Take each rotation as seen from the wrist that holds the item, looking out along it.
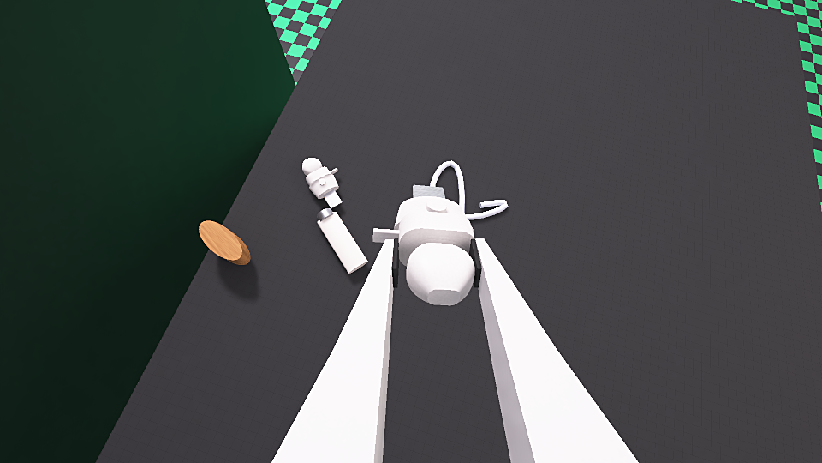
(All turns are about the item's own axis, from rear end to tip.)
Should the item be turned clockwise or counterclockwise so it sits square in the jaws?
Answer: Counterclockwise
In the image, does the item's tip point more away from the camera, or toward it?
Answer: Away
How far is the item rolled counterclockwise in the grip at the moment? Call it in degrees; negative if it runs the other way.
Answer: -7.4
